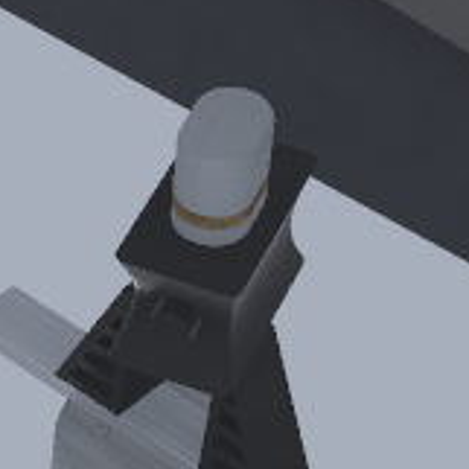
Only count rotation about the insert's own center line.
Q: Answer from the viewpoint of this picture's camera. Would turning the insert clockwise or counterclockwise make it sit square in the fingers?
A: Clockwise
